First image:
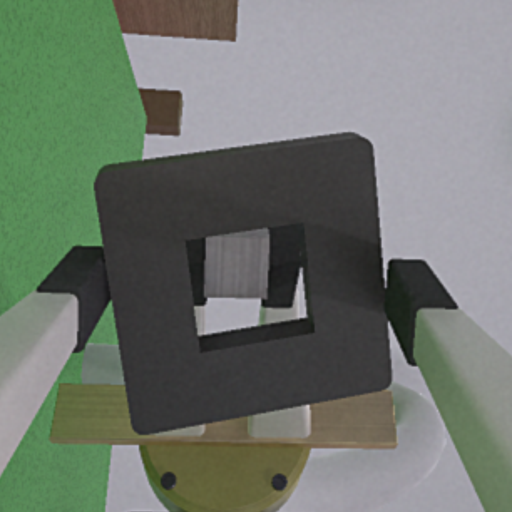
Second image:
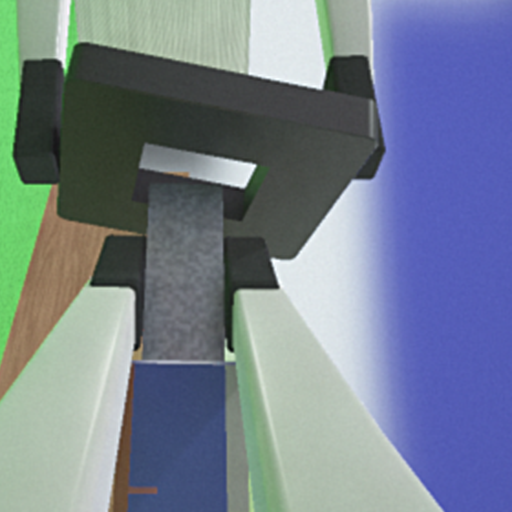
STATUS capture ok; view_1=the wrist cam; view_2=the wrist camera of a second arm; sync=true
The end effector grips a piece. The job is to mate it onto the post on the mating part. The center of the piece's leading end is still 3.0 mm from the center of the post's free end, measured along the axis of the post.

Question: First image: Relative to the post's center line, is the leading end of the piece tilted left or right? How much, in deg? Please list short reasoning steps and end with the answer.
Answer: Leading end at (246, 274)
10 mm back along its center line: (254, 294)
If it were straight, that would be at (247, 294)
The difference has a component of 6.7 px right
At about 6.05 px/mm, that's 6.7 / 6.05 = 1.1 mm
Its tail end leans asin(1.1 / 10) = 6° that way, so its leading end points left
So: 6° left
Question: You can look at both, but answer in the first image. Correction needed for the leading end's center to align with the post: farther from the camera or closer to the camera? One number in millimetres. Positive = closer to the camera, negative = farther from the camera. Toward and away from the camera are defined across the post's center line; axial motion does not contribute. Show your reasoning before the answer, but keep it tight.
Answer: The first image: leading end at (246, 274), post at (236, 268)
The second image: leading end at (196, 185), post at (185, 201)
Let g be the gap along the axis, d the offset away from the first image's camera, and s the offset to the right in the first image
s ≈ 1.8 mm
In the first image it looks 1.1 mm out along the axis: 0.32 g + 0.95 d - 0.02 s = 1.1
In the second image it looks 2.7 mm out along the axis: 0.88 g + 0.47 d - 0.03 s = 2.7
Solving: g = 3.0 mm, d = 0.2 mm
So: 0.2
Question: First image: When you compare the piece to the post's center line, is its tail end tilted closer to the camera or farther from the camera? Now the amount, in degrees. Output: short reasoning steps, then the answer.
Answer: Leading end at (246, 274)
10 mm back along its center line: (254, 294)
If it were straight, that would be at (247, 294)
The difference has a component of 0.5 px farther from the camera
At about 5.77 px/mm, that's 0.5 / 5.77 = 0.1 mm
Its tail end leans asin(0.1 / 10) = 1° that way, so its leading end points closer to the camera
So: 1° farther
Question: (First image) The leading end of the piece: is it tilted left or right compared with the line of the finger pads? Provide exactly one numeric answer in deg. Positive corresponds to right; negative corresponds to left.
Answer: -8
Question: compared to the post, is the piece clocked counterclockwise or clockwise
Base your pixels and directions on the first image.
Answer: counterclockwise
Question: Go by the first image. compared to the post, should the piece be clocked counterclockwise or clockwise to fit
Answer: clockwise
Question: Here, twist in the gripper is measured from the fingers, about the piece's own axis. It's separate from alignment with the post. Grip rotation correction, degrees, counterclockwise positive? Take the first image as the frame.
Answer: -9°
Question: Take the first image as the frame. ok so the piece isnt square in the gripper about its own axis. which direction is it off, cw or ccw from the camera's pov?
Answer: ccw
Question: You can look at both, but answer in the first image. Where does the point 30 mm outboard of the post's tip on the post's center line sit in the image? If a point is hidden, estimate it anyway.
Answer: (236, 337)
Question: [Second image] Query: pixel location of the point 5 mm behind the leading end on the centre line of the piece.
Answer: (200, 159)
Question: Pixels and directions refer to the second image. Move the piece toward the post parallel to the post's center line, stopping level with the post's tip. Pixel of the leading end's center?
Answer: (196, 201)
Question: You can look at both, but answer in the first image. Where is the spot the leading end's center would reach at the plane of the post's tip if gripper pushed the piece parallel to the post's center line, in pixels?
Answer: (246, 268)
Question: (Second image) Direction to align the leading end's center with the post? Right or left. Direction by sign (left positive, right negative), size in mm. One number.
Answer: 1.8
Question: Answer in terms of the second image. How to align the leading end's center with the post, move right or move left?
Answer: Left
